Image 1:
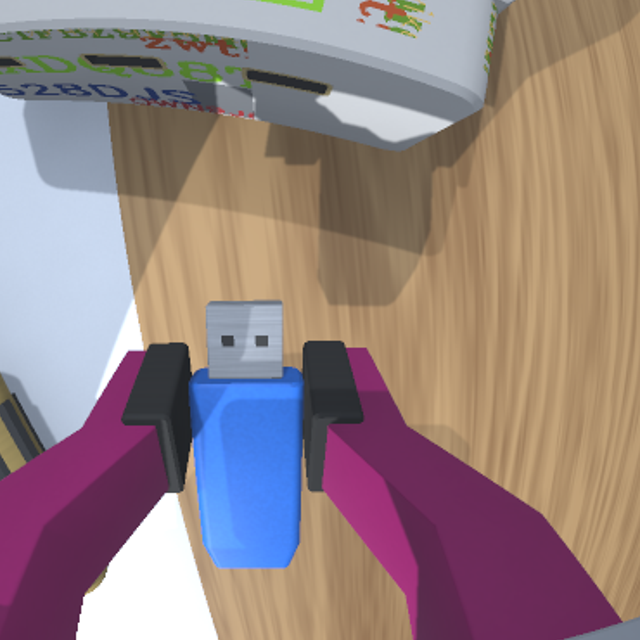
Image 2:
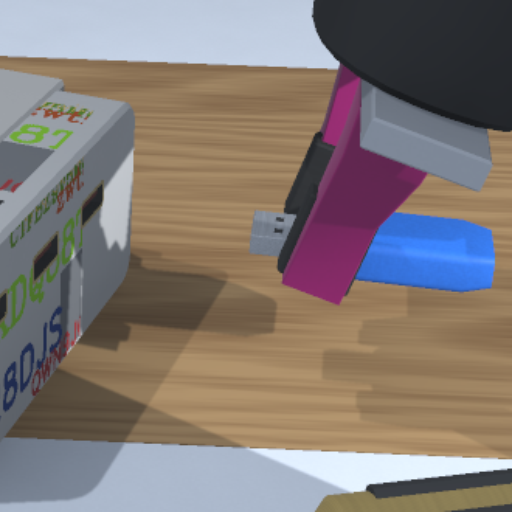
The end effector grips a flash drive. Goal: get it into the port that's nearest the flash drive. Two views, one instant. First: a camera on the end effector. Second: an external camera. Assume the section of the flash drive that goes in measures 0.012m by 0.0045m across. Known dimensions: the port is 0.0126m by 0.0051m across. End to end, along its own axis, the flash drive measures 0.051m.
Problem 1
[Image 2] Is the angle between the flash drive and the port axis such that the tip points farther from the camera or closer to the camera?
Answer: closer
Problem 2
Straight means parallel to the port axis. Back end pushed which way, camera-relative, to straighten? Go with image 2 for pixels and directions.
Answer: Toward the camera.
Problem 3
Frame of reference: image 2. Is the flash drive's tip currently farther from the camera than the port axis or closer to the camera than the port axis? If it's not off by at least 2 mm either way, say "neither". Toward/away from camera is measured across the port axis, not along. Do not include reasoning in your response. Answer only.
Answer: neither
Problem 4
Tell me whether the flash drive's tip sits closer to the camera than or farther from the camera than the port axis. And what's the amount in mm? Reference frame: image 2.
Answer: farther, 0.5 mm
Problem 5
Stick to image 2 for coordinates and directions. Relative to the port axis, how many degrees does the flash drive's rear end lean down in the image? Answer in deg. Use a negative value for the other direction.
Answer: -5
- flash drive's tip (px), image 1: (244, 302)
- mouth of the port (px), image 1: (286, 81)
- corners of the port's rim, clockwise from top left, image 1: (246, 68), (328, 85), (324, 94), (247, 79)
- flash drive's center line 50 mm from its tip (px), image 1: (252, 554)
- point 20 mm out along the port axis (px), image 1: (260, 199)
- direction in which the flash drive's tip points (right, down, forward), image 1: [0.00, -0.93, -0.36]
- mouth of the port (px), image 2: (92, 204)
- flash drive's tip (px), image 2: (251, 231)
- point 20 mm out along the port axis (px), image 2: (177, 221)
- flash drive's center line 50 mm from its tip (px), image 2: (488, 258)
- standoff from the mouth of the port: 36.4 mm
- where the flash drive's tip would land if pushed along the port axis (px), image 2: (93, 200)
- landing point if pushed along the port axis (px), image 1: (292, 81)
